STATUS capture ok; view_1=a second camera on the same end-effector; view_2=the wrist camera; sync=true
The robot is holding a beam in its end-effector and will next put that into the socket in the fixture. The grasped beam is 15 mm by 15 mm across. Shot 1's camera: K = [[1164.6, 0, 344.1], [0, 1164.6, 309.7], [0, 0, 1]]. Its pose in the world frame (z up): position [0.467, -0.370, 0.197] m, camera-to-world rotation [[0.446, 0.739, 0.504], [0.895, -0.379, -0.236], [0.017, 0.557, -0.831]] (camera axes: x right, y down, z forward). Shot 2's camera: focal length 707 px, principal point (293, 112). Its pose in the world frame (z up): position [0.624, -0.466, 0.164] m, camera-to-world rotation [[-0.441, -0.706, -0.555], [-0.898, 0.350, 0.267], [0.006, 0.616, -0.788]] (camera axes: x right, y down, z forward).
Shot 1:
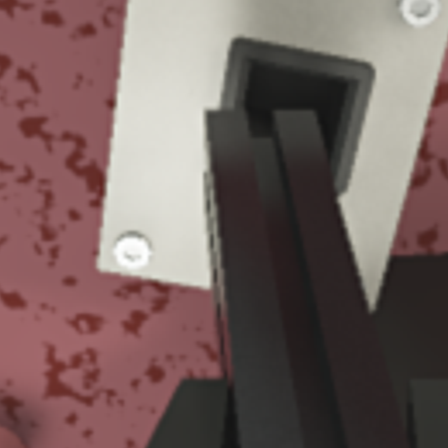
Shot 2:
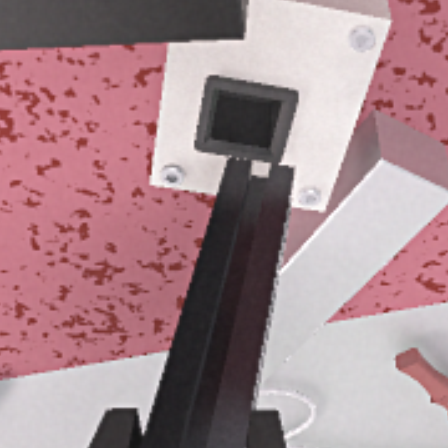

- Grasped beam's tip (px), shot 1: (257, 158)
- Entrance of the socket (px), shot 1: (290, 122)
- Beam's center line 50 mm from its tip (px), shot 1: (297, 379)
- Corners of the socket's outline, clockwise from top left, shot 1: (249, 66), (349, 86), (329, 174), (233, 156)
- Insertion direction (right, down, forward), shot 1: [-0.02, -0.56, 0.83]
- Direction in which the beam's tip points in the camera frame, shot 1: [-0.14, -0.57, 0.81]
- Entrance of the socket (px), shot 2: (245, 124)
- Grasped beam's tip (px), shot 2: (260, 187)
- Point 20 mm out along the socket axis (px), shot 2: (240, 181)
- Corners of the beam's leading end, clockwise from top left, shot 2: (228, 157), (295, 166), (290, 215), (226, 206)
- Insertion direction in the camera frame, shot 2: [-0.01, -0.62, 0.79]
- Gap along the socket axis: 18.7 mm
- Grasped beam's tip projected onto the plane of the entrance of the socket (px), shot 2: (262, 133)
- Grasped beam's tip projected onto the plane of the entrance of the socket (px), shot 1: (263, 103)
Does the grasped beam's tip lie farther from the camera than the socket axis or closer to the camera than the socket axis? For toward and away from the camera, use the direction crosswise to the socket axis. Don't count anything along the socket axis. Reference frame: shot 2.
Farther
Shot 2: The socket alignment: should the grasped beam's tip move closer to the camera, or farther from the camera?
Closer
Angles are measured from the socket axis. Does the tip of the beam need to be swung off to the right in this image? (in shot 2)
No.
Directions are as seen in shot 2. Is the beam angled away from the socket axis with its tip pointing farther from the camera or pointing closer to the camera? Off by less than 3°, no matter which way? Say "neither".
neither
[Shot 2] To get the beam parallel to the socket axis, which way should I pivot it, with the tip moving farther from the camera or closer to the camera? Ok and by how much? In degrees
Closer, 1°
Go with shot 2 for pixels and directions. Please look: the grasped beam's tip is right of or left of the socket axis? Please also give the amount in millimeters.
Right, 4.4 mm
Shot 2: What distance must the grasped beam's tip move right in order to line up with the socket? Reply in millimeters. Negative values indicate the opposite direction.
-4.4
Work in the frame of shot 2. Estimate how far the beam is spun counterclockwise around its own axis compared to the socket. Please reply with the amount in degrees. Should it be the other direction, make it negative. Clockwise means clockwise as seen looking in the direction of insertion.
+8
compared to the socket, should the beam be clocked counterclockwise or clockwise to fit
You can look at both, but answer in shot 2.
clockwise
